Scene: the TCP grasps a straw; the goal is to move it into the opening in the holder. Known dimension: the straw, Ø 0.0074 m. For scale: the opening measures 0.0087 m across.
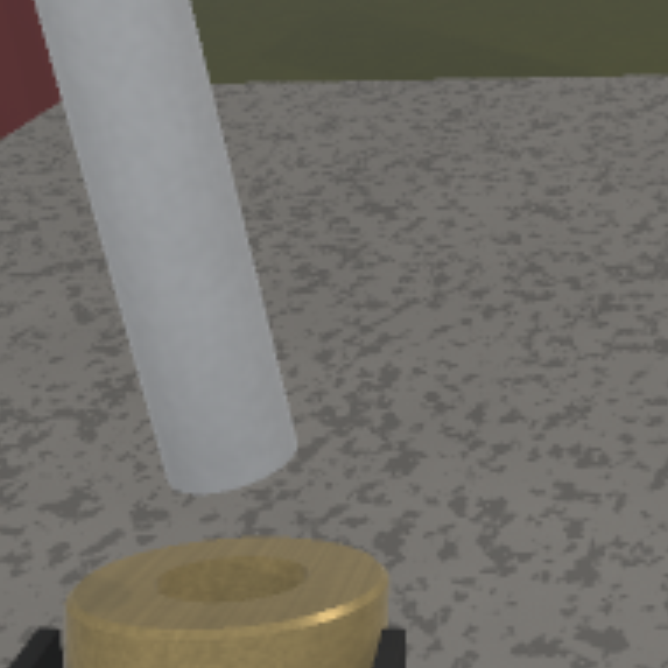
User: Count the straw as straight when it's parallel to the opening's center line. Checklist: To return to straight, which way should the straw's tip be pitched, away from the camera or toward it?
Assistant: The tip should be pitched 13.4° toward the camera.

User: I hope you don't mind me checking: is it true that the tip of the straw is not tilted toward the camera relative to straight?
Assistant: Yes

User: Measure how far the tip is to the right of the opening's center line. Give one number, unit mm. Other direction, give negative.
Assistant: 0.0

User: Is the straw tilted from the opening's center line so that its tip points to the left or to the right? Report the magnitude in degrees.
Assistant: Right, 13.2°
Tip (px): (233, 460)
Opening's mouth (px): (232, 578)
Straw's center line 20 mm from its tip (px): (146, 124)
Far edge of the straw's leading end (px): (230, 434)
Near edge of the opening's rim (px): (232, 601)
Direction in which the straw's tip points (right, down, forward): [0.15, 0.95, 0.28]
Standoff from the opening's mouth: 7.2 mm
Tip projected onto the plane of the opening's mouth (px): (232, 585)
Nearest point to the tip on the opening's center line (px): (233, 454)
